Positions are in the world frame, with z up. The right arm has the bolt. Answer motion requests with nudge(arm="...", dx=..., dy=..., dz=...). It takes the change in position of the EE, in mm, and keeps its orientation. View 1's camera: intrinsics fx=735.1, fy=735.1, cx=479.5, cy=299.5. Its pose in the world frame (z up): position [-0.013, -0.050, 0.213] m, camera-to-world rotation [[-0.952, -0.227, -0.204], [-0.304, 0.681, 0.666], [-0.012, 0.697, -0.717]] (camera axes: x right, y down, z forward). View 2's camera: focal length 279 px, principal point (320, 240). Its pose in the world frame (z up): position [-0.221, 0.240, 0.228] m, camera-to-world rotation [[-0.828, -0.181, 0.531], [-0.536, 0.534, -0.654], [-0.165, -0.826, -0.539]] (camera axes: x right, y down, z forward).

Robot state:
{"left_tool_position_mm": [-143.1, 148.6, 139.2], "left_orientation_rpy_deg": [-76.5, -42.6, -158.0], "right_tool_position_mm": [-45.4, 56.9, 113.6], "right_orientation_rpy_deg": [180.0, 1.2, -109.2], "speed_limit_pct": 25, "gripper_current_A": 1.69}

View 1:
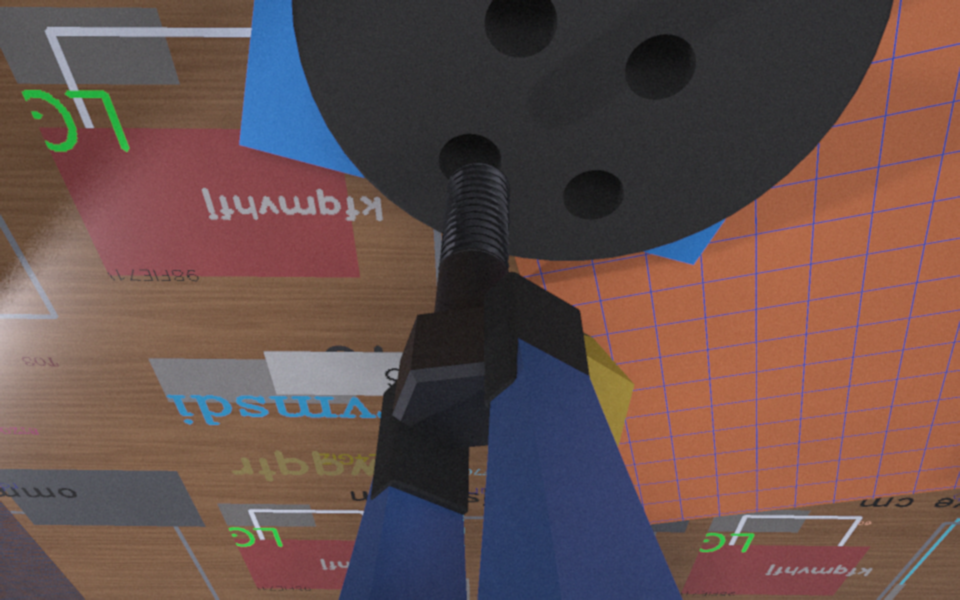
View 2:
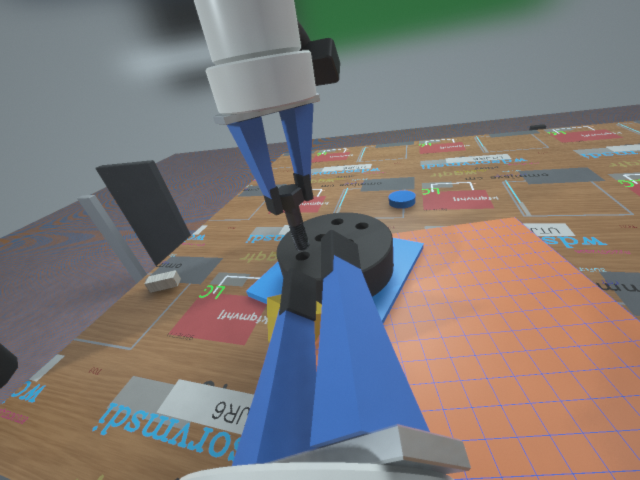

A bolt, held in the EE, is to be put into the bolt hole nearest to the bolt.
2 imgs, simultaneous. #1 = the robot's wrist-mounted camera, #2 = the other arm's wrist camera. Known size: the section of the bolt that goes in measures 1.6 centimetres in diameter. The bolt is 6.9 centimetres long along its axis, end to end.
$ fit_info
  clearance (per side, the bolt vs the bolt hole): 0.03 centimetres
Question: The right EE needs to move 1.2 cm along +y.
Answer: nudge(arm="right", dx=0.0, dy=12.0, dz=0.0)

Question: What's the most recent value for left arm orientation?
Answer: [-76.5, -42.6, -158.0]
